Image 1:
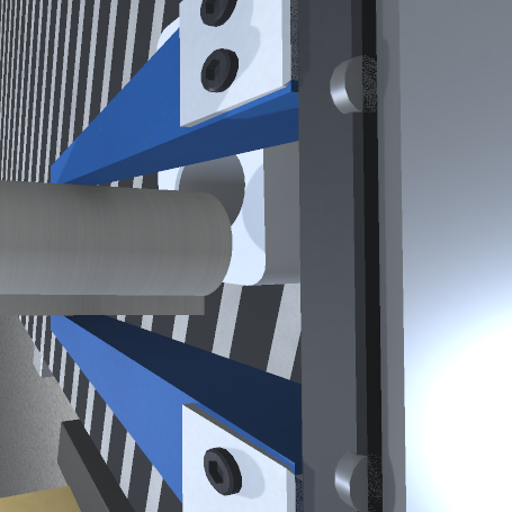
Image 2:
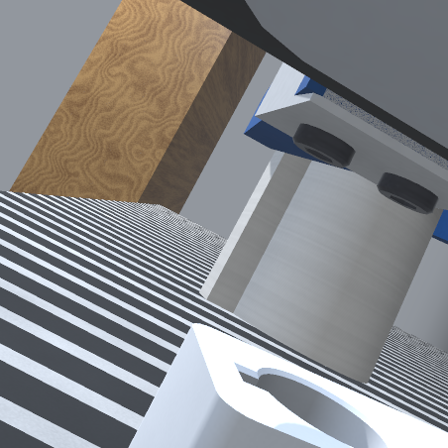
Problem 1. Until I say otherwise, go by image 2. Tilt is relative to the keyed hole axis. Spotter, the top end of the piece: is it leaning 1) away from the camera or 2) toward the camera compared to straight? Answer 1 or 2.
1
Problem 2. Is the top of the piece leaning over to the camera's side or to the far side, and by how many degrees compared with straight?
To the far side, 6 degrees.
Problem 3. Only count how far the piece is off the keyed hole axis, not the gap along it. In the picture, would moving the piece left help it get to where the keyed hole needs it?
No
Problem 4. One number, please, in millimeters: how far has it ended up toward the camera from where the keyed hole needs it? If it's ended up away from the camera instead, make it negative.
+17.0 mm
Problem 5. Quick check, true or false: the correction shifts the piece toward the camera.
False
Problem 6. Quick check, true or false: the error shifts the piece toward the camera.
True
